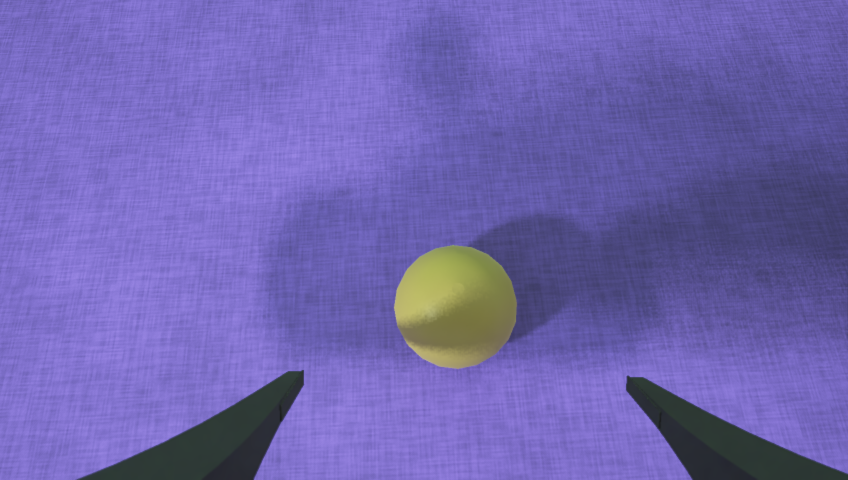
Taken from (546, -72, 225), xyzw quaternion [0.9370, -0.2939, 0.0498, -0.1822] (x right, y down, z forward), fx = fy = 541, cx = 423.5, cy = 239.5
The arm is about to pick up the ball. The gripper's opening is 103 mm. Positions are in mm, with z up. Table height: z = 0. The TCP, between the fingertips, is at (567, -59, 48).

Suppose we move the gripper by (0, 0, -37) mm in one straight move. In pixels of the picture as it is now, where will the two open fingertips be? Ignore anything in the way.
(325, 390) and (593, 394)

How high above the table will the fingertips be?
11 mm

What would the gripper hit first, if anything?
Nothing
